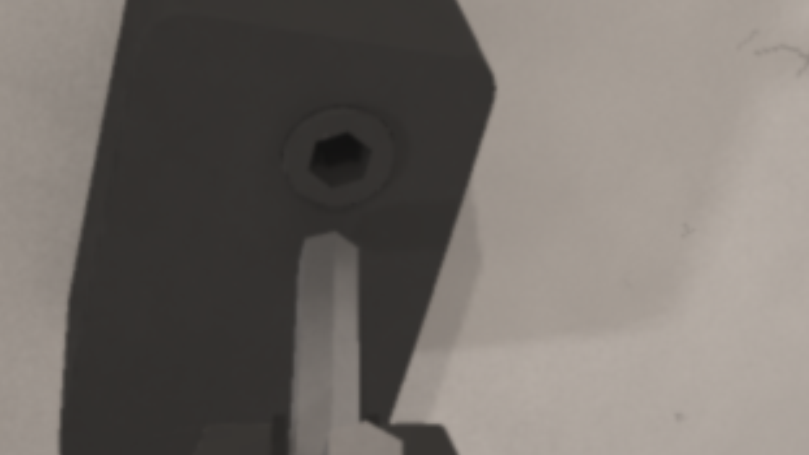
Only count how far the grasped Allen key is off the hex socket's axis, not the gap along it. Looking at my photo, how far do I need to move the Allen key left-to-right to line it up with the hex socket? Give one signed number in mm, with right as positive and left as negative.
+3.4 mm
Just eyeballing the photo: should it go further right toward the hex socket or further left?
It should go further right.
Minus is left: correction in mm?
3.4 mm
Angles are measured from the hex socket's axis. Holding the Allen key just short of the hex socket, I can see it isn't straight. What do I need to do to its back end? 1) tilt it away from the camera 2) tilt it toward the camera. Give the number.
2
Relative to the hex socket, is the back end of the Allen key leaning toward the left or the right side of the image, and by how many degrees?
Toward the left side, 8 degrees
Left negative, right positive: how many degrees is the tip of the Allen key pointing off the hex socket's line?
8°
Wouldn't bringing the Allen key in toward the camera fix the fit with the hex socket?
Yes
